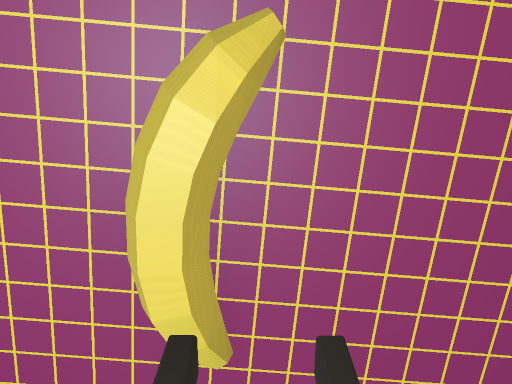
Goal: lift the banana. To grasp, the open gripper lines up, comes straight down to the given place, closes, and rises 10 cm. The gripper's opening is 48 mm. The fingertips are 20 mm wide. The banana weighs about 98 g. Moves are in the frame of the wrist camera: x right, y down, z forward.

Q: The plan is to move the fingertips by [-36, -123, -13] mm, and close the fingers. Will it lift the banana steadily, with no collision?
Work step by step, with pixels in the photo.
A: Open fingertips: [100, 44] and [226, 44]
Their height above the table: 10 mm
Way in: a finger hits the banana at [228, 66].
Answer: No.

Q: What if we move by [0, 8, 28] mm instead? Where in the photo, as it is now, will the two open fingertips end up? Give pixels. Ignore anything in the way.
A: [207, 345] and [305, 346]
